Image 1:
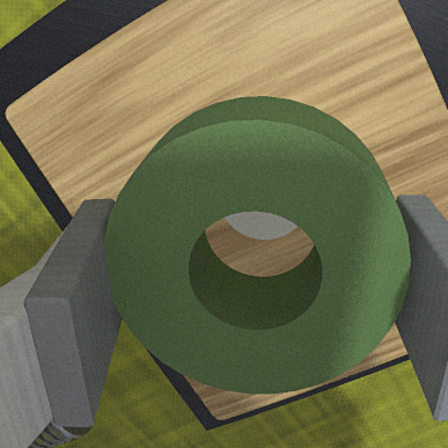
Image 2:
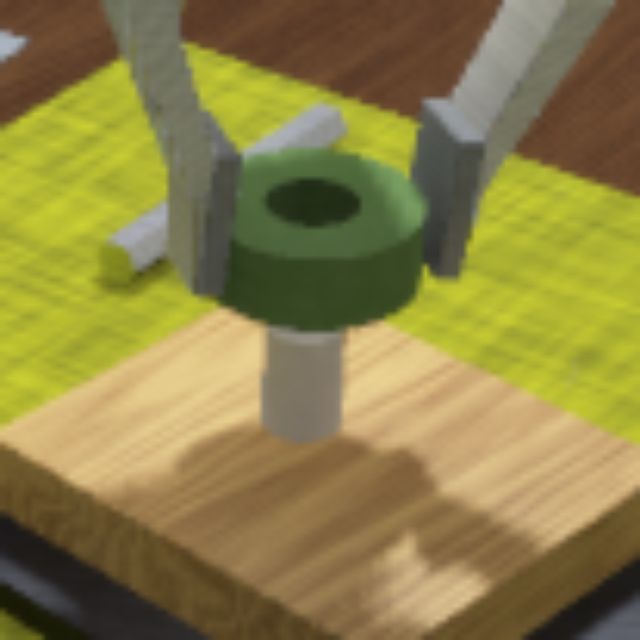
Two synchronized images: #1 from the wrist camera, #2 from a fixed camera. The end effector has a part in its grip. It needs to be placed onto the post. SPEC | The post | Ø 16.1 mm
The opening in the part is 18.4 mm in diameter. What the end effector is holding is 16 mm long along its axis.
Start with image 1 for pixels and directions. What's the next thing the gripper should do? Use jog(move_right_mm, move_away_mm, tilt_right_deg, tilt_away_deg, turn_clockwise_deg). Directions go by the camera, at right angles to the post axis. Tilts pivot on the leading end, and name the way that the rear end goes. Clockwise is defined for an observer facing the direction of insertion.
jog(-0.2, -0.4, 0, 0, 0)
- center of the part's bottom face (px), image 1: [261, 226]
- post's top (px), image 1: [263, 199]
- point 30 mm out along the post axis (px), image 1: [252, 280]
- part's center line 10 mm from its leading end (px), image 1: [257, 253]
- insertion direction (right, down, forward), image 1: [0.14, -0.51, 0.85]
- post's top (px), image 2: [305, 322]
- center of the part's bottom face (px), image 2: [309, 273]
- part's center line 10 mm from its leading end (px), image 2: [311, 229]
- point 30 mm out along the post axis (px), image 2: [311, 190]
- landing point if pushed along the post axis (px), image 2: [307, 323]
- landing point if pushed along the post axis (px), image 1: [264, 201]
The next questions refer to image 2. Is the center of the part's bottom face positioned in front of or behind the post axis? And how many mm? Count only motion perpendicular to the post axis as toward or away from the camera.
0 mm
